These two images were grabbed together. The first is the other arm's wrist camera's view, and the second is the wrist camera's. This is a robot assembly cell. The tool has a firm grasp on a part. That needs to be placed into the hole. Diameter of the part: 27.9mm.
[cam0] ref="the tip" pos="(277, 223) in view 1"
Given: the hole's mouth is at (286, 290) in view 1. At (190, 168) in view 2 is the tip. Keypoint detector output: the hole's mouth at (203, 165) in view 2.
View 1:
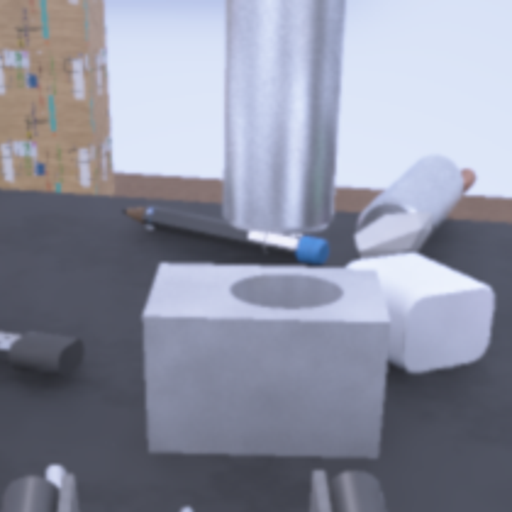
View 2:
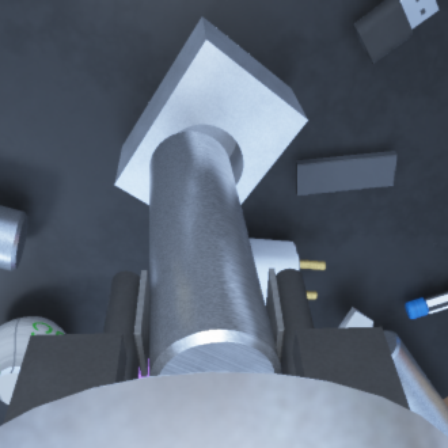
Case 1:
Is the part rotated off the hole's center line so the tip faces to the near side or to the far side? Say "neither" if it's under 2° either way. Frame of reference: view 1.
Near side
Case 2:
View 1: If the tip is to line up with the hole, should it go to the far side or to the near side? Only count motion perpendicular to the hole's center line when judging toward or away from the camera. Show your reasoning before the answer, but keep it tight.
View 1: tip at (277, 223), hole at (286, 290)
View 2: tip at (190, 168), hole at (203, 165)
Let g be the gap along the axis, d the offset away from view 1's camera, and s the offset to the right in view 1
s ≈ -2.8 mm
In view 1 it looks 16.4 mm out along the axis: 0.95 g + 0.3 d = 16.4
In view 2 it looks -4.7 mm across the axis (right is positive): 0.77 d - 0.64 s = -4.7
Solving: g = 19.9 mm, d = -8.4 mm
So: Far side
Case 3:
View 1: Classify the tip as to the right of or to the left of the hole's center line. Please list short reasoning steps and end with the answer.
Tip at (277, 223), hole at (286, 290)
Gap along the axis ≈ 19.9 mm
Pushed straight in, it lands at (275, 300)
Its miss has a component of 10.6 px left
Scale that way ≈ 3.73 px/mm
Offset = 10.6 / 3.73 = 2.8 mm
So: Left
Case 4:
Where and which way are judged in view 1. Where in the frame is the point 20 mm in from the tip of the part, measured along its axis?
(281, 138)
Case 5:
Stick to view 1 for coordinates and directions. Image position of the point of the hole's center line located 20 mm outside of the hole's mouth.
(289, 214)
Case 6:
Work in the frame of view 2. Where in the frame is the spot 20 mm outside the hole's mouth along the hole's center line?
(205, 188)
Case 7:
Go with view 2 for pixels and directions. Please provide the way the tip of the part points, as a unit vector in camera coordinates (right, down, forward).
[-0.13, -0.67, 0.73]
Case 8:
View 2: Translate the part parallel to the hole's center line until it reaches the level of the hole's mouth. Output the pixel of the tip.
(189, 146)
